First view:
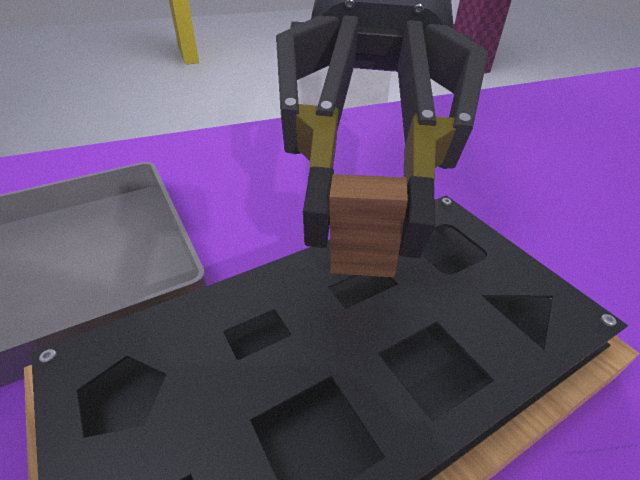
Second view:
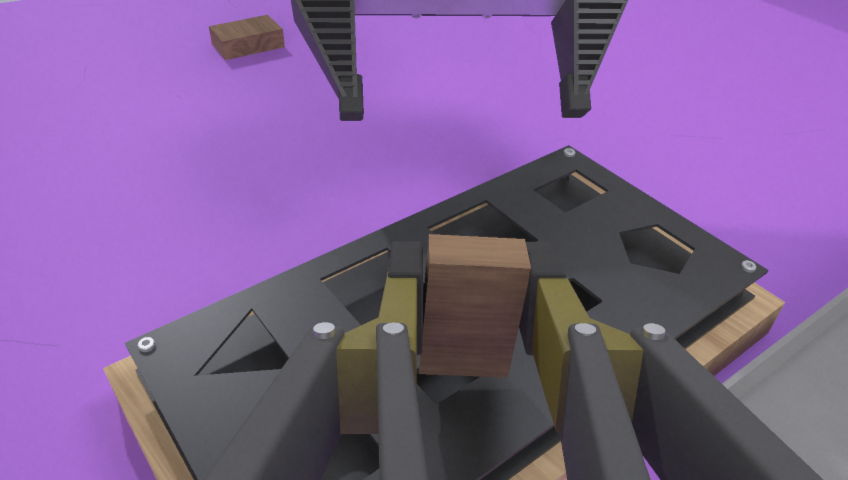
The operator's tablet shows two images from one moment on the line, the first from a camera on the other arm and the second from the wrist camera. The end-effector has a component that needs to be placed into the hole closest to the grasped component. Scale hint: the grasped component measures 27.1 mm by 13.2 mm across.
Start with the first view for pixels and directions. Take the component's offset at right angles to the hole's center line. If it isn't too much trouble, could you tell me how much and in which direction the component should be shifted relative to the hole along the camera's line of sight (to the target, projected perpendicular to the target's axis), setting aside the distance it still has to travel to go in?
4.1 mm toward the camera

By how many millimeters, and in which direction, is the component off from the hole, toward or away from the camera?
4.1 mm away from the camera
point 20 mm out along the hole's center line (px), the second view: [460, 326]
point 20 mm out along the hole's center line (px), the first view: [367, 252]
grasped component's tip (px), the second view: [462, 359]
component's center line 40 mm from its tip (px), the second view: [477, 257]
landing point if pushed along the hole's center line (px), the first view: [361, 278]
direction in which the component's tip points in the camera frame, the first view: [0.03, 0.69, 0.72]
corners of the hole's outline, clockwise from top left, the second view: [407, 373], [475, 334], [503, 362], [435, 404]

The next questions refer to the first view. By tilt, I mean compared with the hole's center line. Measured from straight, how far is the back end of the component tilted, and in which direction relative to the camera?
5°, toward the camera

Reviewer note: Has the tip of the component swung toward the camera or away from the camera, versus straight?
The tip has swung 5° away from the camera.
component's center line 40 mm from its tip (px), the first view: [368, 191]

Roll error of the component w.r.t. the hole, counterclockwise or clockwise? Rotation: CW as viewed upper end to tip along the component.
clockwise
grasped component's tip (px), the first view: [362, 263]
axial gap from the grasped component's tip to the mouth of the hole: 9.5 mm
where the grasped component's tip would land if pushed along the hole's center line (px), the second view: [460, 378]
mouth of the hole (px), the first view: [363, 285]

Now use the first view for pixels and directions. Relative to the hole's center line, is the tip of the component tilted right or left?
right

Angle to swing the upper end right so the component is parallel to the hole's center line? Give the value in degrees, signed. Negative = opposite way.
2
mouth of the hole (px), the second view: [456, 367]

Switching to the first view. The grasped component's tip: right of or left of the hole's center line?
left

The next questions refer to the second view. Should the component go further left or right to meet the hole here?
left

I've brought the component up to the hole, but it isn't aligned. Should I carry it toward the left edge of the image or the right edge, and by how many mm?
The left edge, 1.6 mm
